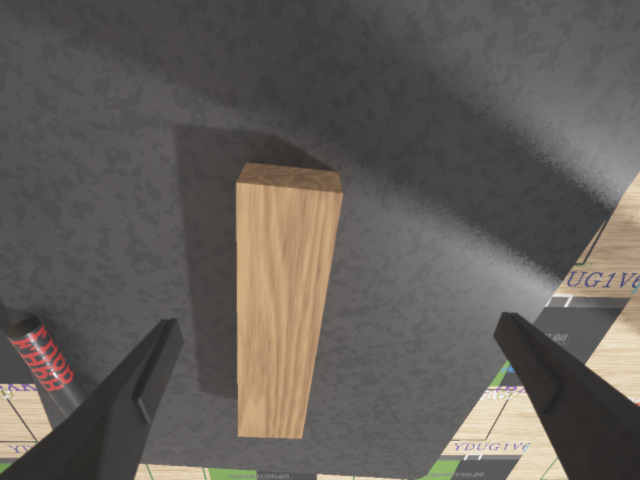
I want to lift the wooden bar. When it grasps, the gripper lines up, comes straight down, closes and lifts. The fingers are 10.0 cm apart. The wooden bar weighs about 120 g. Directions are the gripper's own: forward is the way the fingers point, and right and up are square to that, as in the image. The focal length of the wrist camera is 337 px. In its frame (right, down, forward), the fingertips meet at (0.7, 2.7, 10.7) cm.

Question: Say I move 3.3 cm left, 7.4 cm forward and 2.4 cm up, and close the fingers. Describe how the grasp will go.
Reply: It's held firmly, and lifts cleanly.
